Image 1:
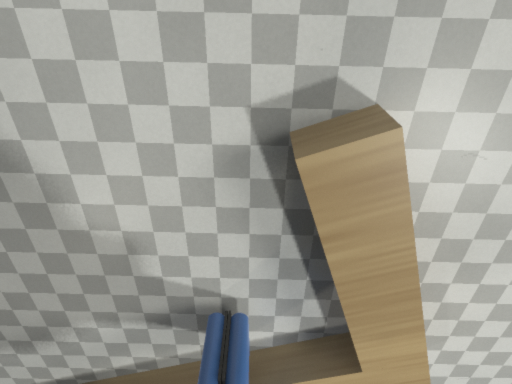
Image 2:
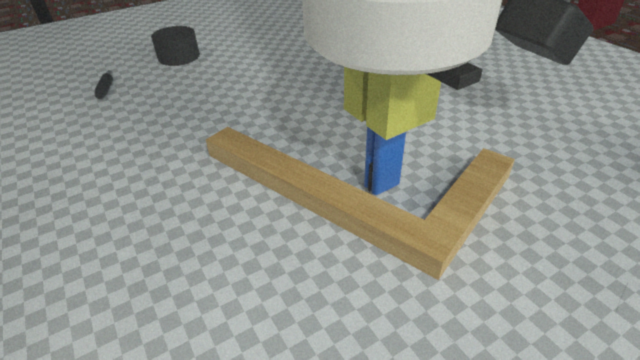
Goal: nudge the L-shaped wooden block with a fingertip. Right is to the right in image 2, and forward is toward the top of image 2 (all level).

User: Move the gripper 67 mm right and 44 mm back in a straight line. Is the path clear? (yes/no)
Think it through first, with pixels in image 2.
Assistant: Path of the gripper's tip: (381, 185) to (524, 239)
Height above the table: 4 mm to 4 mm
After 30 mm, a finger hits the L-shaped wooden block at (450, 190).
Answer: no
